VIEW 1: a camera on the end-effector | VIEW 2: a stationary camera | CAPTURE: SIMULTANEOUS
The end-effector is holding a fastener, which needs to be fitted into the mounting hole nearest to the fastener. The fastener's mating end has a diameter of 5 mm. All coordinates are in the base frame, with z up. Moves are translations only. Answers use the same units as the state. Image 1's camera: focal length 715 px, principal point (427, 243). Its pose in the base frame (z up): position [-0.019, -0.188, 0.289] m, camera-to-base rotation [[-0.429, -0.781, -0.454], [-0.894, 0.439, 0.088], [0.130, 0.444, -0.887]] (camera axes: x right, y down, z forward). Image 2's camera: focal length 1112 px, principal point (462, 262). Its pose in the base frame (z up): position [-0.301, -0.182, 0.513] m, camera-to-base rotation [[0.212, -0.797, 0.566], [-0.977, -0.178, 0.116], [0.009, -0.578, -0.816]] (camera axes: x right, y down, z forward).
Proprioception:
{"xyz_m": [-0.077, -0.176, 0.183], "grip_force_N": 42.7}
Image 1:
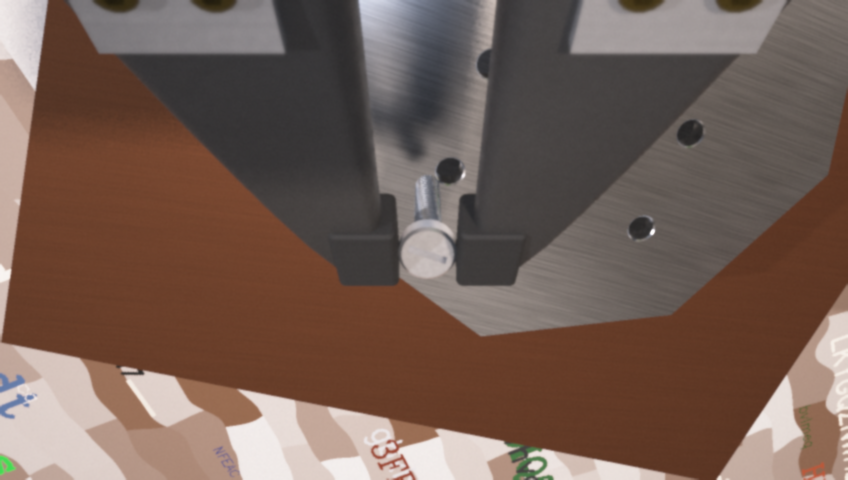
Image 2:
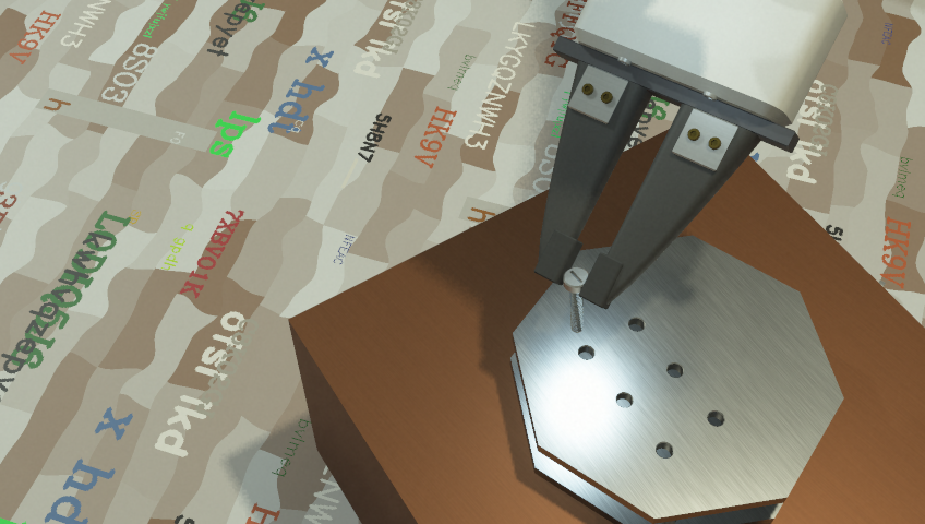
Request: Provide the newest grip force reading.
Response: 42.7 N
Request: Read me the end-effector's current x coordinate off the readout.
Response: -0.077
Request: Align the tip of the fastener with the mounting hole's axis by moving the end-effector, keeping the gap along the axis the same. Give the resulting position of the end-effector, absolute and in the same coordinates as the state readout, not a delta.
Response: [-0.081, -0.181, 0.183]
